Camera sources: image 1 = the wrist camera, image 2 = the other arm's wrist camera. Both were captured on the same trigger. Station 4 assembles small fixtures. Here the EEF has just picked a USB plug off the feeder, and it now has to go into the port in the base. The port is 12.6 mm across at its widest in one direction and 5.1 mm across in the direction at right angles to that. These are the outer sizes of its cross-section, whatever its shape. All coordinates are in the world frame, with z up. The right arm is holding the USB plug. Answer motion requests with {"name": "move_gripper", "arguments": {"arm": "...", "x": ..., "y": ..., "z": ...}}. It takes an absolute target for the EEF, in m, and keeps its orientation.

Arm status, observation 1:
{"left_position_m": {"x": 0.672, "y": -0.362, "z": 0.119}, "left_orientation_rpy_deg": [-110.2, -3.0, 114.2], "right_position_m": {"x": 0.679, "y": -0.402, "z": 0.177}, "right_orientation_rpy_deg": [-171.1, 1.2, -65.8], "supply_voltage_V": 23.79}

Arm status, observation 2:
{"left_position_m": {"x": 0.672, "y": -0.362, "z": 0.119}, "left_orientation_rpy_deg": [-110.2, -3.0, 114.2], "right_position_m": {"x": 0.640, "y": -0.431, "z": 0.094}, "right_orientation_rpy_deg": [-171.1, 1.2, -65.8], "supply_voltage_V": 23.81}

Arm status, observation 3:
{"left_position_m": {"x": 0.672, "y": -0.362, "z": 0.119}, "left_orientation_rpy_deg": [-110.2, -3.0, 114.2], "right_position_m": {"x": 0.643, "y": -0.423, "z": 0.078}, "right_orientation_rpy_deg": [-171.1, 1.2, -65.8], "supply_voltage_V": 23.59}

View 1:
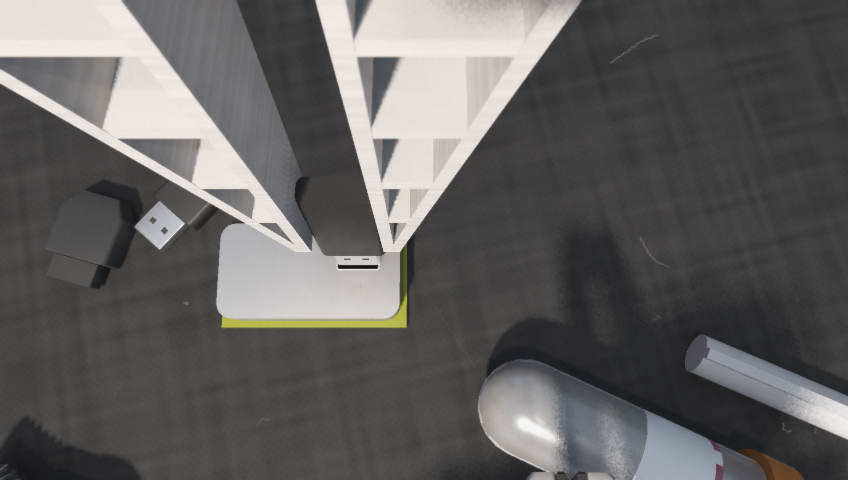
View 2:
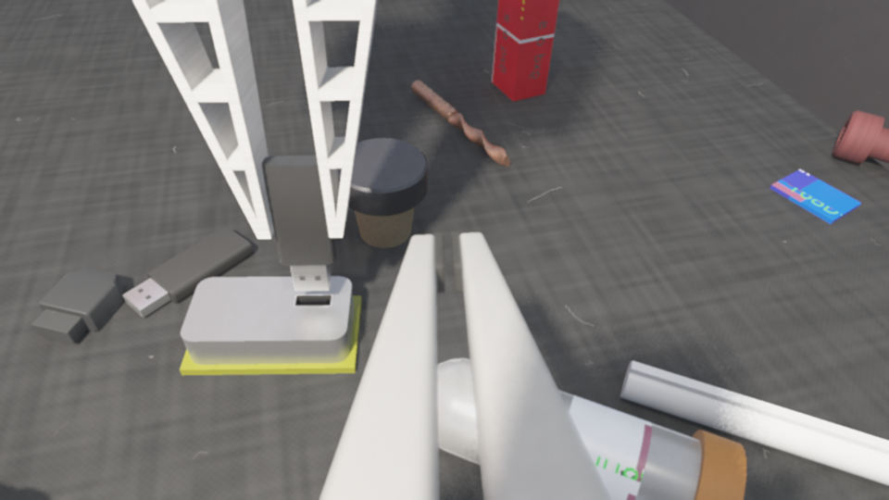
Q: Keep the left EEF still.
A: {"name": "move_gripper", "arguments": {"arm": "left", "x": 0.672, "y": -0.362, "z": 0.119}}
